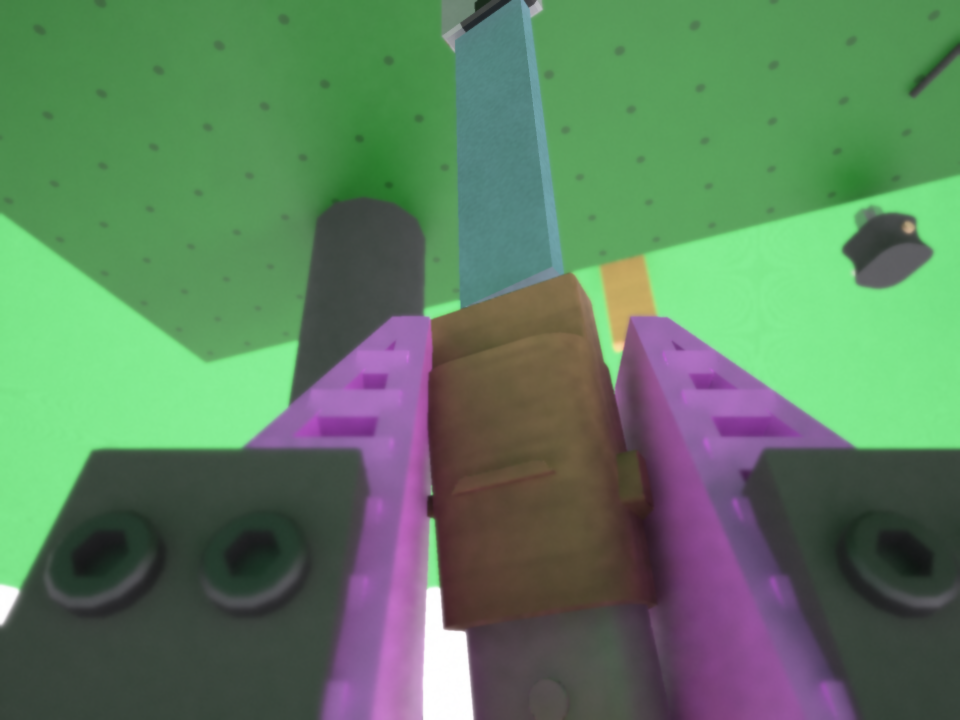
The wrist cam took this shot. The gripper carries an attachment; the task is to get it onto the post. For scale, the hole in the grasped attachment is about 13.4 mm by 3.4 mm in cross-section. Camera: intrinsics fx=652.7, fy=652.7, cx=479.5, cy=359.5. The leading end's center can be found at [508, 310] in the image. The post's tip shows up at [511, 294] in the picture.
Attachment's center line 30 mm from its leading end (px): [549, 591]
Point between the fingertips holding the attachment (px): [527, 353]
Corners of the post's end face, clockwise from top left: [459, 309], [552, 266], [565, 280], [474, 320]
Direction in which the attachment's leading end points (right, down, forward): [-0.10, -0.89, 0.45]
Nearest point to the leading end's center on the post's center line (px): [513, 325]
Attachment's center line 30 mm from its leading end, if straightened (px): [527, 587]
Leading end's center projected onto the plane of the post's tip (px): [506, 279]
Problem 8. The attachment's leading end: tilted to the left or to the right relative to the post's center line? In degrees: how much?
Left, 4 deg
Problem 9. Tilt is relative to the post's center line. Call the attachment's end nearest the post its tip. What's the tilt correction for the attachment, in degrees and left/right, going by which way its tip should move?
4° right
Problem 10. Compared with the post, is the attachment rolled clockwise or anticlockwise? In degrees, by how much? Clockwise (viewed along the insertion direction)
Clockwise, 10 deg
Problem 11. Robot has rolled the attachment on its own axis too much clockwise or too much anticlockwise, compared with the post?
clockwise
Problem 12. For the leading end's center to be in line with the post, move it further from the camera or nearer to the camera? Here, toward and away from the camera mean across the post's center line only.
Further
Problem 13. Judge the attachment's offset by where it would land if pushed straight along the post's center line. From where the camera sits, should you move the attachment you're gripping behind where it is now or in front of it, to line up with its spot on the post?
Behind
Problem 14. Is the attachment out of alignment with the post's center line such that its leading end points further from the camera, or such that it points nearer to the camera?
Nearer
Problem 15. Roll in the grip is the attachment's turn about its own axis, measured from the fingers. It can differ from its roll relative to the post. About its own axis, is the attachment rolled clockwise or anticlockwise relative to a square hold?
Anticlockwise
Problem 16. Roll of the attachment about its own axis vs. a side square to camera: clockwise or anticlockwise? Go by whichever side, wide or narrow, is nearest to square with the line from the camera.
Anticlockwise
